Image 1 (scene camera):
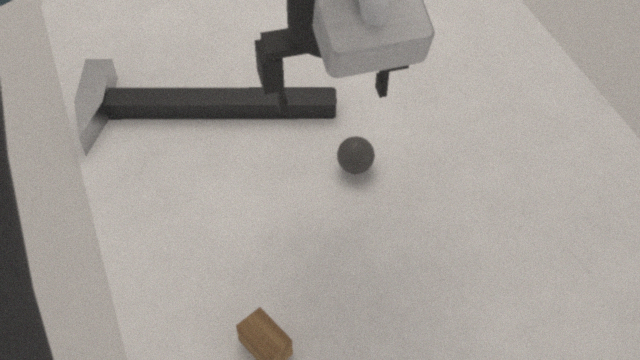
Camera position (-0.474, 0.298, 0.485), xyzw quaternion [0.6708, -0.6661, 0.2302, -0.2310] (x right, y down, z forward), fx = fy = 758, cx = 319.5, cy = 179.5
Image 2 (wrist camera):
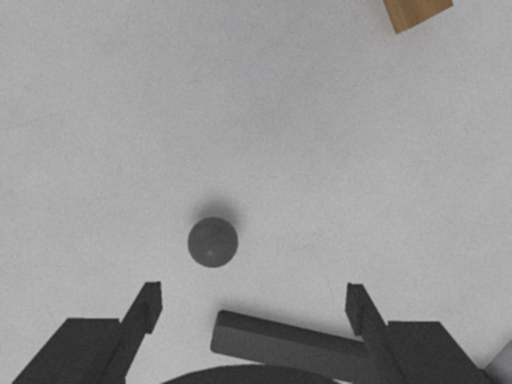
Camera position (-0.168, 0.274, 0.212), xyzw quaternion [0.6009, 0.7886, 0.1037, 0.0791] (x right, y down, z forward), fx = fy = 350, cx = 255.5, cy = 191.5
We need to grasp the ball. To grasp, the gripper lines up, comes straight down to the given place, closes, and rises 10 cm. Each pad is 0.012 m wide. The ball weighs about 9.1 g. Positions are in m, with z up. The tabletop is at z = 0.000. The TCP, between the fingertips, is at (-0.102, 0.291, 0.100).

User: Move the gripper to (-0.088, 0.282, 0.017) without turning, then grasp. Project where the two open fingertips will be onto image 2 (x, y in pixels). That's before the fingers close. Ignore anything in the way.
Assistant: (177, 235) and (288, 236)

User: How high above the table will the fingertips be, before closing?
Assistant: 0.017 m

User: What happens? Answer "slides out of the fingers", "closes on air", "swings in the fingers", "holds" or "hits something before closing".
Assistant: holds

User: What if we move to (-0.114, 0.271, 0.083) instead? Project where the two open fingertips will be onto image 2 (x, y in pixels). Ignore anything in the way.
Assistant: (129, 233) and (297, 235)

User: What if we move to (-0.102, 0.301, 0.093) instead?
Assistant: (192, 290) and (365, 292)

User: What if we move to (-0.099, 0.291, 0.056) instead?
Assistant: (184, 249) and (321, 251)

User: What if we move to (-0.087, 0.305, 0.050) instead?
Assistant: (208, 273) and (337, 274)
